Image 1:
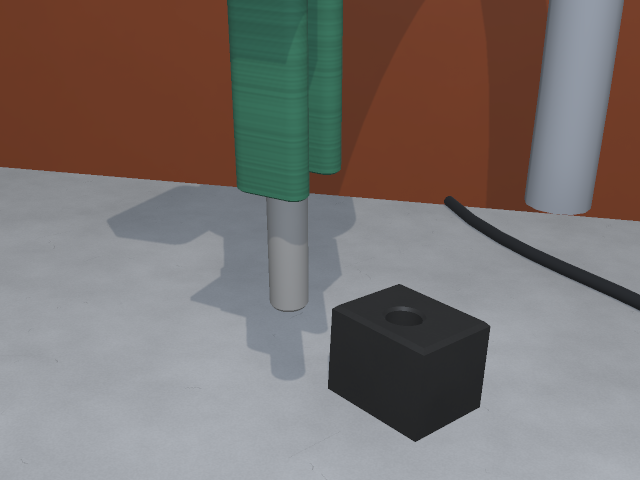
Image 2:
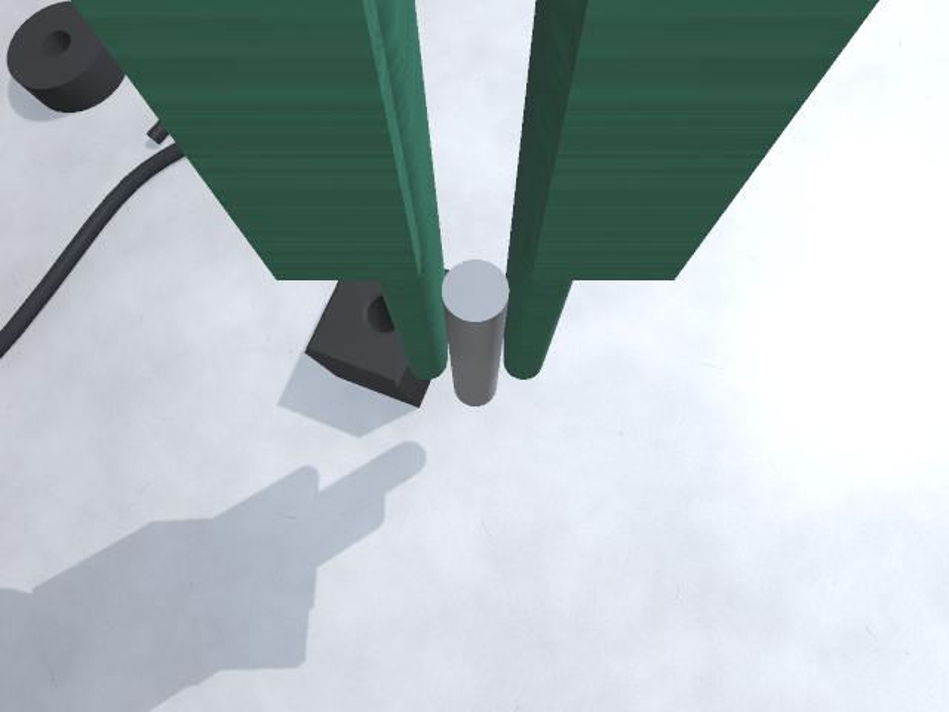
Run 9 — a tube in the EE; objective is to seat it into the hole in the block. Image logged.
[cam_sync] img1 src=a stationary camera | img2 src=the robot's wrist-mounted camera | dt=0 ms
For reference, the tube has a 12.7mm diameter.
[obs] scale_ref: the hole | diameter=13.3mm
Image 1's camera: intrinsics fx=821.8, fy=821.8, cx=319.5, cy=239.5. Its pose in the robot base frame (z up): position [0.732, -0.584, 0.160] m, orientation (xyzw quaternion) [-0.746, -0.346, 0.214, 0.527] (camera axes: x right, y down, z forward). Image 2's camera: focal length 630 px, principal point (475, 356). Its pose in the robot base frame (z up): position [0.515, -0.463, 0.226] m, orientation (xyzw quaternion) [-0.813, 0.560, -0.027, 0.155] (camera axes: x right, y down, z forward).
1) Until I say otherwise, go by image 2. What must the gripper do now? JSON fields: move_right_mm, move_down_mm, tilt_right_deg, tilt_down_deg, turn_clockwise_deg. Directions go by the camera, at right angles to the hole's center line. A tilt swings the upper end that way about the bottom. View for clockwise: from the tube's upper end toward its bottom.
{"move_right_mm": -31.9, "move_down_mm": -29.1, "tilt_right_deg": -7, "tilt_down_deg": 1, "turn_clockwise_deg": 0}
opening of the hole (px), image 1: (404, 316)
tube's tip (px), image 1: (289, 302)
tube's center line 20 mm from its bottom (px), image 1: (288, 248)
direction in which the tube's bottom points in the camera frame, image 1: [0.00, 0.88, 0.47]
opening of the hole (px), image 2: (384, 312)
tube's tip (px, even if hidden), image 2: (475, 386)
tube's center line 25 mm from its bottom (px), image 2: (475, 362)
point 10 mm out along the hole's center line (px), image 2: (376, 301)
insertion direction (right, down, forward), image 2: [0.13, 0.28, 0.95]
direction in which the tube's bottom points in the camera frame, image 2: [0.00, 0.30, 0.96]
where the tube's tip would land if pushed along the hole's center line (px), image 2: (479, 394)
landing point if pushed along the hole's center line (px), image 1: (288, 332)
